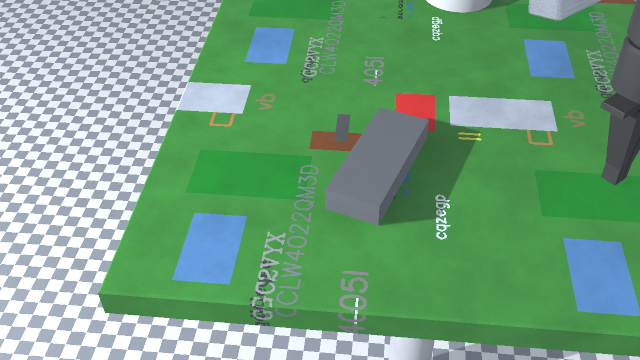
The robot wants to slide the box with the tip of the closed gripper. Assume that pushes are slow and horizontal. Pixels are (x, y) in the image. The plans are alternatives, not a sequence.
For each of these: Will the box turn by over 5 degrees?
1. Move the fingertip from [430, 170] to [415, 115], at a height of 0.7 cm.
Yes
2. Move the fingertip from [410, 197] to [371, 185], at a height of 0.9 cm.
Yes
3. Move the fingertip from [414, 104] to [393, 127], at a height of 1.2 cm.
No
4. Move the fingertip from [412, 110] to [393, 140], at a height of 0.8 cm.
No
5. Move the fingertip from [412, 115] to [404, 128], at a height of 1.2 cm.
No
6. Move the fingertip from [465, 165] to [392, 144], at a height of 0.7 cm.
Yes
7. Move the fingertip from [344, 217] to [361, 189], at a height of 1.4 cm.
No
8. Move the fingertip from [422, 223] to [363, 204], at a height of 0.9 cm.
Yes
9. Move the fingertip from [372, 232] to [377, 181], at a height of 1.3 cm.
No
